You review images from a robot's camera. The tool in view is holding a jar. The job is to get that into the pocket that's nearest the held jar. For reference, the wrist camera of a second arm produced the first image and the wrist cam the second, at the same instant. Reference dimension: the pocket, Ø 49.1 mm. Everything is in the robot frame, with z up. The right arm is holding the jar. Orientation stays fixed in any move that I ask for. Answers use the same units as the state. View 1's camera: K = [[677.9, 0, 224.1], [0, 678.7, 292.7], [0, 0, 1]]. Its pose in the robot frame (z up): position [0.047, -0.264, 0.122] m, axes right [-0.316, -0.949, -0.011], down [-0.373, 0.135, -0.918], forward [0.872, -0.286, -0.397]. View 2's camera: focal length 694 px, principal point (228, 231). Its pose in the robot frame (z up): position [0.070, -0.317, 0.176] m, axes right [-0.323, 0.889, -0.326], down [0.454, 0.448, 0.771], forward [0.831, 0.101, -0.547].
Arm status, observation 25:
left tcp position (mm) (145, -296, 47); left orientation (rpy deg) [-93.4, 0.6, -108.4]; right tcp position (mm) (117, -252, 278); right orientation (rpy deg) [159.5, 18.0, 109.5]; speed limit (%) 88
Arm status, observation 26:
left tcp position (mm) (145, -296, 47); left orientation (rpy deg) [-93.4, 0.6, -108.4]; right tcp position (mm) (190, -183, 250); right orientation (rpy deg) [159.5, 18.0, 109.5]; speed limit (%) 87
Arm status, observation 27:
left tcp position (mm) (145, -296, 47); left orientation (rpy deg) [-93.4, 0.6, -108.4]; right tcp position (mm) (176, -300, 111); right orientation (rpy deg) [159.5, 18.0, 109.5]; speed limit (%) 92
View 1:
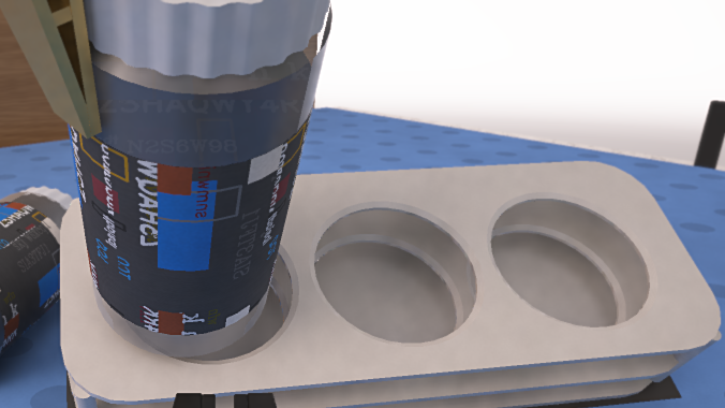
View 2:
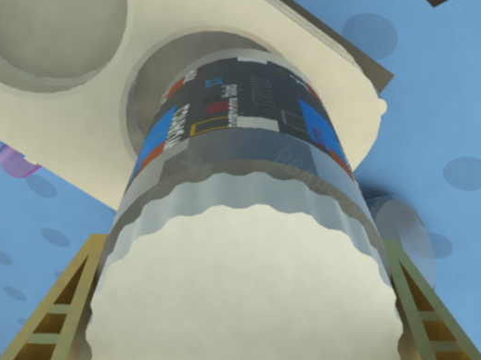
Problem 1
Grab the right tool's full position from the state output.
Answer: (176, -300, 111)
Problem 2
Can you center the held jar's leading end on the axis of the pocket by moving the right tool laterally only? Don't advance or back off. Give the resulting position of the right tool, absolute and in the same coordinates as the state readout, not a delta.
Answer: (176, -308, 112)
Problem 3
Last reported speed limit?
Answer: 92%
